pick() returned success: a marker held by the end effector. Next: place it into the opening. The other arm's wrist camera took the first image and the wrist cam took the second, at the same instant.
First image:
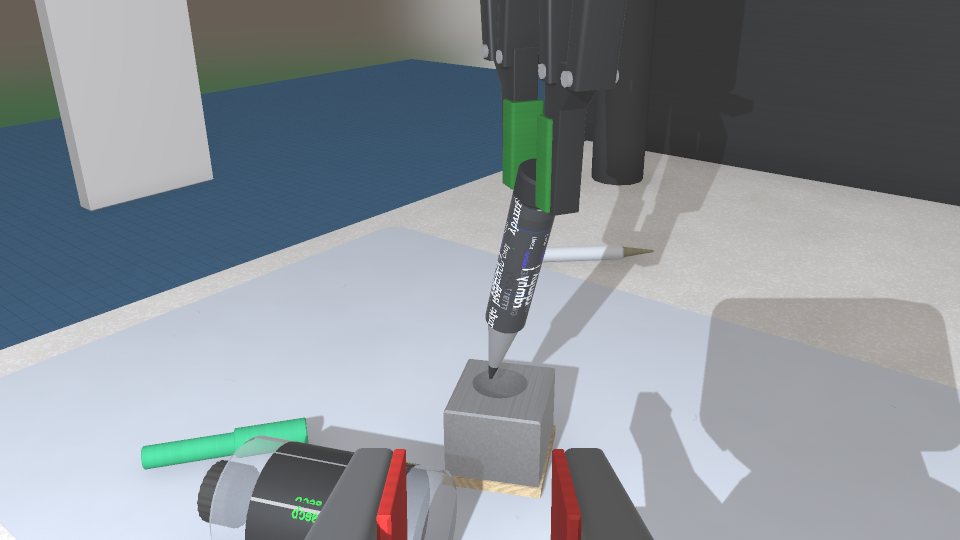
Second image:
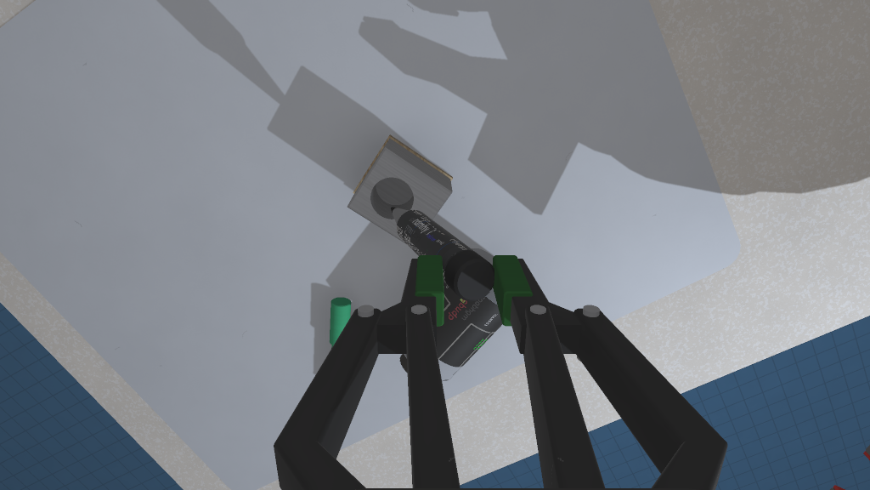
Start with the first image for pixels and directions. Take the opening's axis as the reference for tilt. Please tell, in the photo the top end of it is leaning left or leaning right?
right
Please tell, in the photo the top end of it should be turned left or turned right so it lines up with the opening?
left
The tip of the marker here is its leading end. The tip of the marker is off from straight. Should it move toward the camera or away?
toward
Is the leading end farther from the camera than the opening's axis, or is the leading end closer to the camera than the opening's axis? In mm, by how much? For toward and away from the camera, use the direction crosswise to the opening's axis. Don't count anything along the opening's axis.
Closer, 2 mm
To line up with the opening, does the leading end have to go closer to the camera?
No
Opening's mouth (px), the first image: (500, 383)
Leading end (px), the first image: (490, 377)
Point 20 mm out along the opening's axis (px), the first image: (500, 342)
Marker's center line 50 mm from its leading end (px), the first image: (511, 294)
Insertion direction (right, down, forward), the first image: [0.01, 0.92, 0.39]
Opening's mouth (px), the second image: (392, 198)
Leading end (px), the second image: (392, 208)
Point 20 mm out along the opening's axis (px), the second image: (389, 209)
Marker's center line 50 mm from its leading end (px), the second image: (421, 234)
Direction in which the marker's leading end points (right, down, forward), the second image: [-0.35, -0.31, 0.89]
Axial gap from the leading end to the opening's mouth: 4 mm
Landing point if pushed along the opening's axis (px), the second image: (392, 206)
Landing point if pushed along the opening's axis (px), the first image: (490, 385)
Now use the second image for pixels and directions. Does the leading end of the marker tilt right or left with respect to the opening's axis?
Left
